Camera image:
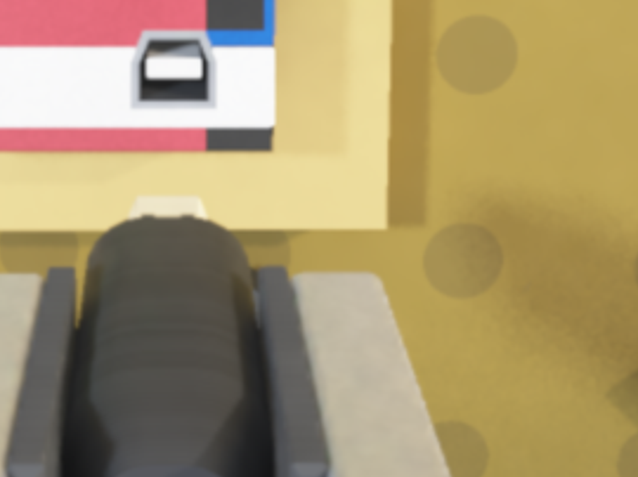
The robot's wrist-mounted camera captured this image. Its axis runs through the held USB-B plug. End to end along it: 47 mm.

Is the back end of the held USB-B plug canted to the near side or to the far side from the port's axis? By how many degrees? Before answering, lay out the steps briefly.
If it were straight, the held USB-B plug would be seen about 22° from end-on
It's seen about 22° from end-on
Its back end leans 22 - 22 = 0°
Final answer: 0°
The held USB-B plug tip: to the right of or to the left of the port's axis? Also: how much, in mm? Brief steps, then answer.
Leading end at (167, 232), port at (173, 69)
Gap along the axis ≈ 39.6 mm
Pushed straight in, it lands at (168, 106)
Its miss has a component of 5.6 px left
Scale that way ≈ 8.31 px/mm
Offset = 5.6 / 8.31 = 0.7 mm
Final answer: 0.7 mm left
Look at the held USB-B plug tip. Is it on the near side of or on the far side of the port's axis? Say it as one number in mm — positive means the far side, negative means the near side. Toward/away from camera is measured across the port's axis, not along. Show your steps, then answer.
Leading end at (167, 232), port at (173, 69)
Gap along the axis ≈ 39.6 mm
Pushed straight in, it lands at (168, 106)
Its miss has a component of 36.8 px to the far side
Scale that way ≈ 8.04 px/mm
Offset = 36.8 / 8.04 = 4.6 mm
Final answer: +4.6
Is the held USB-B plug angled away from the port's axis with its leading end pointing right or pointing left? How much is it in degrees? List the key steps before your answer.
Leading end at (167, 232)
30 mm back along its center line: (167, 390)
If it were straight, that would be at (166, 390)
The difference has a component of 1.0 px right
At about 13.83 px/mm, that's 1.0 / 13.83 = 0.1 mm
Its back end leans asin(0.1 / 30) = 0° that way
Final answer: 0°
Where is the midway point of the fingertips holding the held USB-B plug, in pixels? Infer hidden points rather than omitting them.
(167, 332)
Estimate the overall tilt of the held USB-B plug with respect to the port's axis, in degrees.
0
